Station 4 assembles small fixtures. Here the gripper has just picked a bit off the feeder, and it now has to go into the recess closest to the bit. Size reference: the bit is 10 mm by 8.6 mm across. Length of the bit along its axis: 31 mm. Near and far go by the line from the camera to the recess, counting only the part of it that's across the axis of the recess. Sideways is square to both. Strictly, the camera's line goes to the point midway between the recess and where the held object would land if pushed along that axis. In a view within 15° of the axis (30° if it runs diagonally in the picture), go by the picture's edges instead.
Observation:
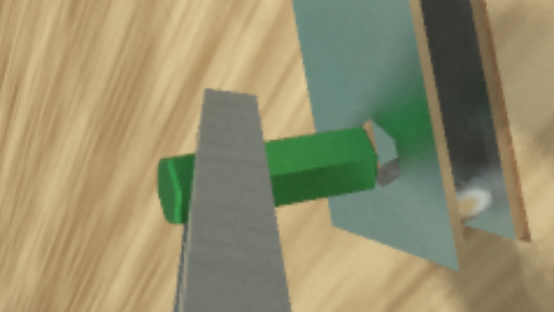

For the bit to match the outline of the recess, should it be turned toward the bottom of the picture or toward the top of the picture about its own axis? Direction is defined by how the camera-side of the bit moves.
Up

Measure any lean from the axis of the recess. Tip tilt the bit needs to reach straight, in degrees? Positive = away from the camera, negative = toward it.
+9°

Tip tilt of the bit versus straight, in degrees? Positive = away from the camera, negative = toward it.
-9°

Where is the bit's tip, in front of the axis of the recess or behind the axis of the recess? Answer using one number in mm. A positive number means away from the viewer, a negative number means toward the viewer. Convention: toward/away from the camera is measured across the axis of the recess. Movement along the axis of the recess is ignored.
1.7

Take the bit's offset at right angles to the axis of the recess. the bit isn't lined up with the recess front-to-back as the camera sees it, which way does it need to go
forward, toward the camera
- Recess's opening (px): (376, 152)
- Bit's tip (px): (363, 156)
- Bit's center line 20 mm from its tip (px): (241, 178)
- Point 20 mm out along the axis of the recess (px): (271, 198)
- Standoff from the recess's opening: 1.1 mm
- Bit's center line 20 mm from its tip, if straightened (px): (258, 202)
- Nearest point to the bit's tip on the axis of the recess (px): (370, 155)
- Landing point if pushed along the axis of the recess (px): (369, 154)
